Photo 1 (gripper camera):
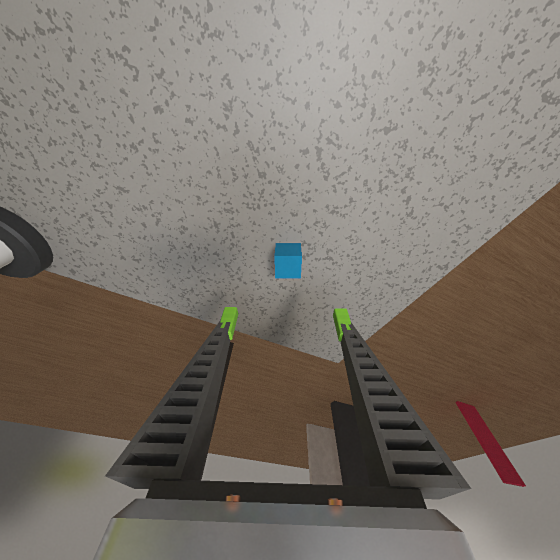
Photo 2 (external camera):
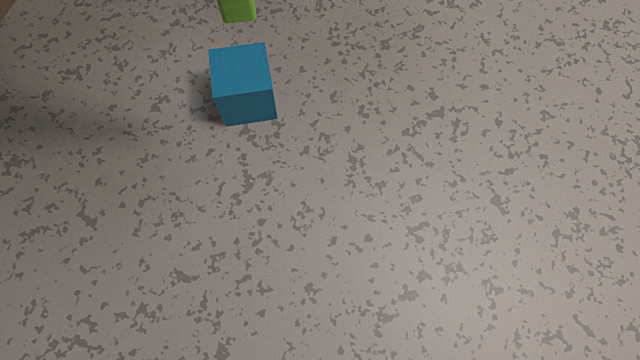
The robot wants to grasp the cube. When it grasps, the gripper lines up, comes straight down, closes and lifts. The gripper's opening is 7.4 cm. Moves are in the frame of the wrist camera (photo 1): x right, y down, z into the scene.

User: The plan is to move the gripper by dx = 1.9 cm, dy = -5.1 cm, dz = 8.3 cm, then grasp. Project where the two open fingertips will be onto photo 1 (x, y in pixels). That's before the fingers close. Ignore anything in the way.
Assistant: [267, 257] and [331, 257]

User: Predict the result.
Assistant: It's held firmly, and lifts cleanly.

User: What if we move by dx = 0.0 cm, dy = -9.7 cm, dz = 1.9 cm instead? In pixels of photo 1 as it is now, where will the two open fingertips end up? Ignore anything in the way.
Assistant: [242, 195] and [327, 195]

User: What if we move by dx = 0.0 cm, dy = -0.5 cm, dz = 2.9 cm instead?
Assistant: [244, 301] and [325, 302]

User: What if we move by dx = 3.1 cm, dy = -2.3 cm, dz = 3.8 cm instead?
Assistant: [278, 281] and [355, 282]

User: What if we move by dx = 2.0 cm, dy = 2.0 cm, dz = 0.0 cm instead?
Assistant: [263, 336] and [359, 337]

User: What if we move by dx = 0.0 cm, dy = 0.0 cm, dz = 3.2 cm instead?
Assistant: [244, 306] and [324, 306]

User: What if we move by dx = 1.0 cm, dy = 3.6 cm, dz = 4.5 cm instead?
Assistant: [256, 340] and [331, 341]

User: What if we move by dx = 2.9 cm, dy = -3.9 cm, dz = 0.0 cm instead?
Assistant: [274, 261] and [370, 262]

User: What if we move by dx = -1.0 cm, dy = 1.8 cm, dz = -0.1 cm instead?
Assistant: [224, 334] and [320, 336]
